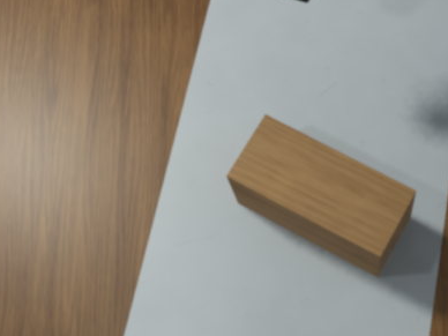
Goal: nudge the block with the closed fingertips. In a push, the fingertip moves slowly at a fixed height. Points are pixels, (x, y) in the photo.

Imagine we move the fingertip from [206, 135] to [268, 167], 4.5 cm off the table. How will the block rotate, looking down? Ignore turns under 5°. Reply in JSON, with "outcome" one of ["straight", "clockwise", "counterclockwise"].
{"outcome": "straight"}
